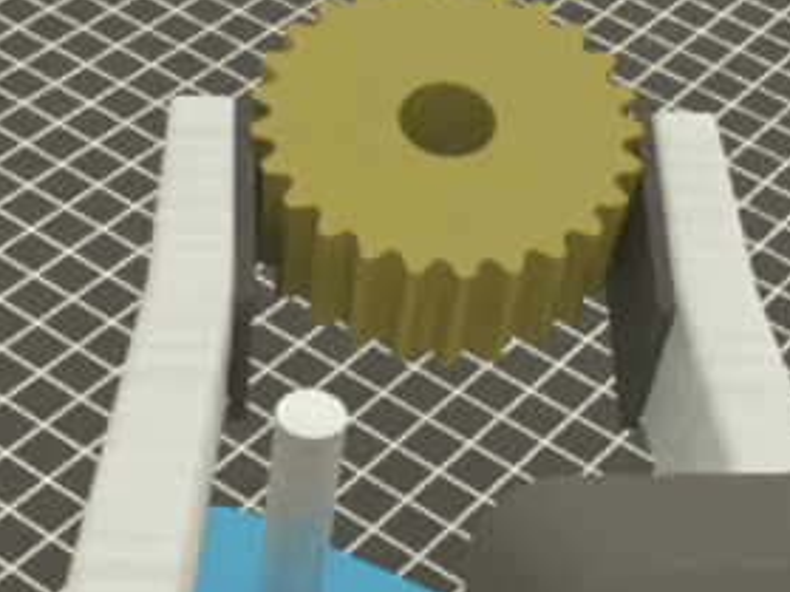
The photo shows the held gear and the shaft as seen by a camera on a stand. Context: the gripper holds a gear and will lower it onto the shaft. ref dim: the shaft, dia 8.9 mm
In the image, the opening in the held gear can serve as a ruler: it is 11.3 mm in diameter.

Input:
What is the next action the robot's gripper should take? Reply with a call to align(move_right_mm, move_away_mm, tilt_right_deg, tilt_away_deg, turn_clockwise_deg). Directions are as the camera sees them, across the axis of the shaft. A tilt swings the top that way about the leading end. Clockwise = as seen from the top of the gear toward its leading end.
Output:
align(-11.0, -8.1, 0, 13, 0)
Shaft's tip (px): (311, 413)
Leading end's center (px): (431, 213)
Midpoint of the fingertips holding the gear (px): (434, 171)
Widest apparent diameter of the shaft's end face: 71 px
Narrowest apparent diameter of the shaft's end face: 48 px
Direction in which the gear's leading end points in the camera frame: [-0.07, 0.55, 0.83]
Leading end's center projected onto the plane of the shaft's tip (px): (403, 384)
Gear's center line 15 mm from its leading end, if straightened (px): (447, 110)
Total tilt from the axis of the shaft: 13°
